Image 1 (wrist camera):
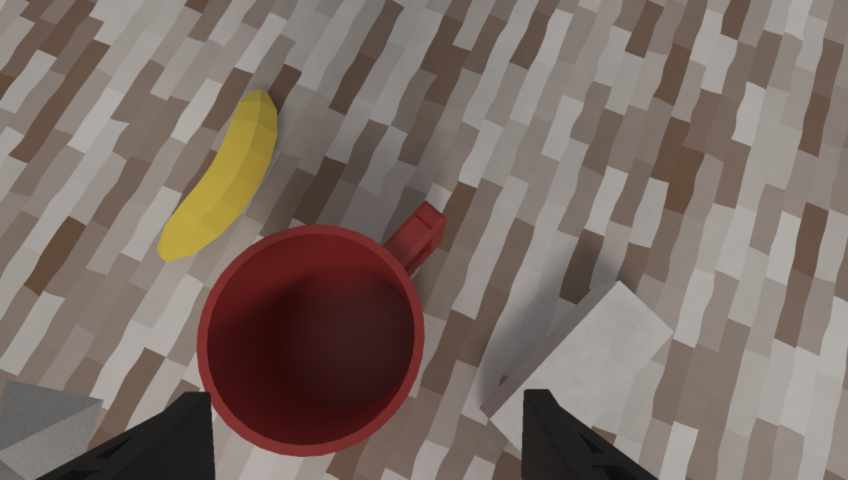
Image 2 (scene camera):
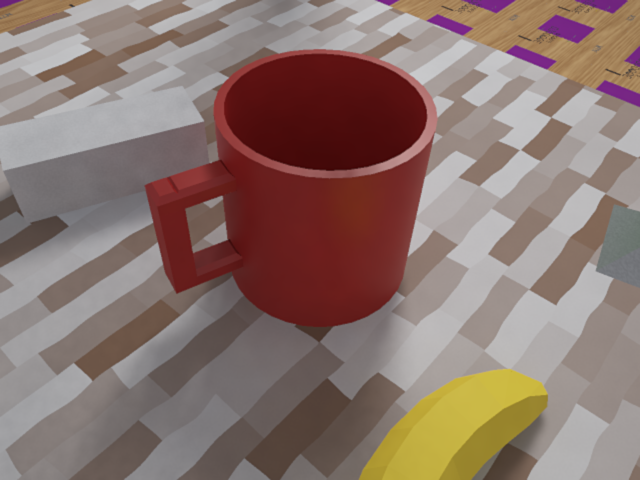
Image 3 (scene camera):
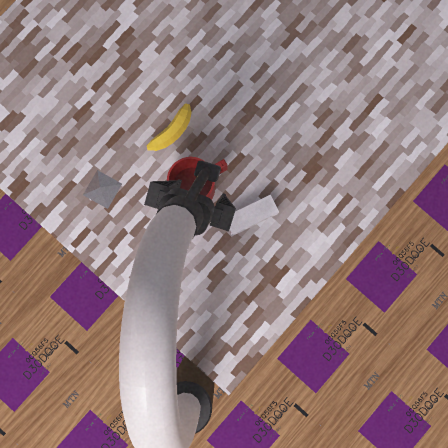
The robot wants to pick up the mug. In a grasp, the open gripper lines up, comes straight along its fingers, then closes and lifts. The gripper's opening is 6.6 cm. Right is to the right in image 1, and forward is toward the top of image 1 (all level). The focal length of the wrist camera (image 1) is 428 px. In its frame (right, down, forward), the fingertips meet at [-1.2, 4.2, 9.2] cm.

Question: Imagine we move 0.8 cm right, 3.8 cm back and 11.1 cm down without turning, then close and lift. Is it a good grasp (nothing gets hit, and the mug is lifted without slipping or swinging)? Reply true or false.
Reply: false
